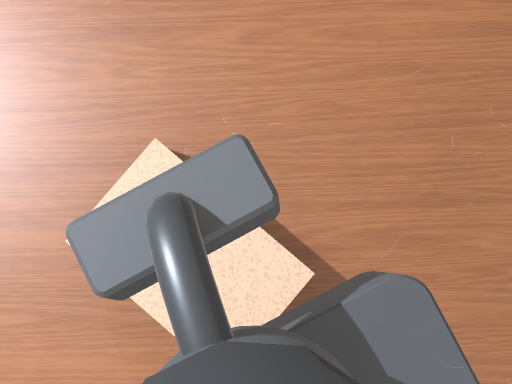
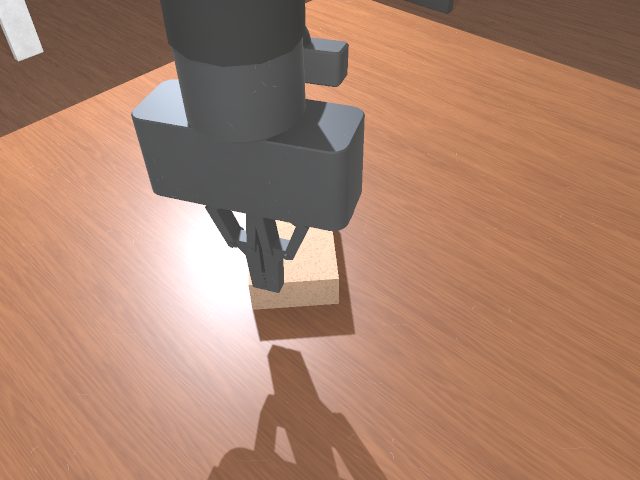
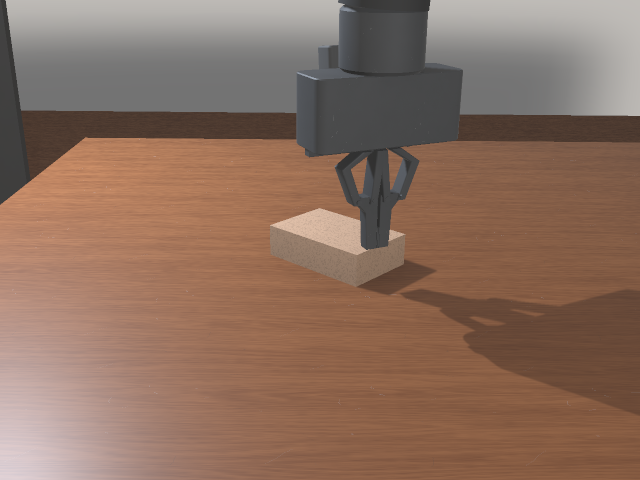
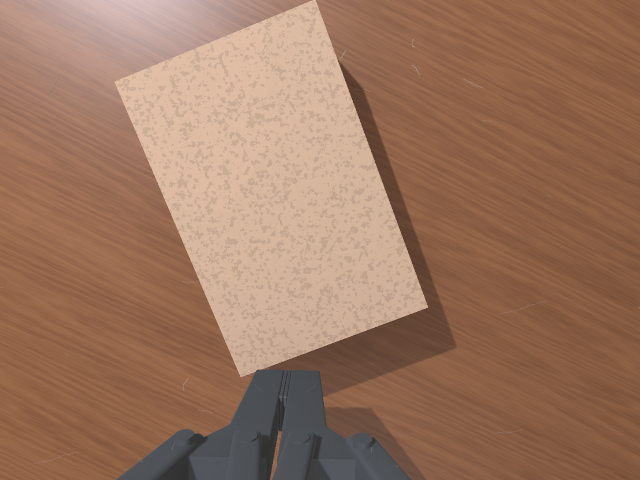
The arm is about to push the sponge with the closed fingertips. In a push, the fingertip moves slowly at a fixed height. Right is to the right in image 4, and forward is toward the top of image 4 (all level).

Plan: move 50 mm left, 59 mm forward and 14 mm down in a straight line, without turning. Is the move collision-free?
No
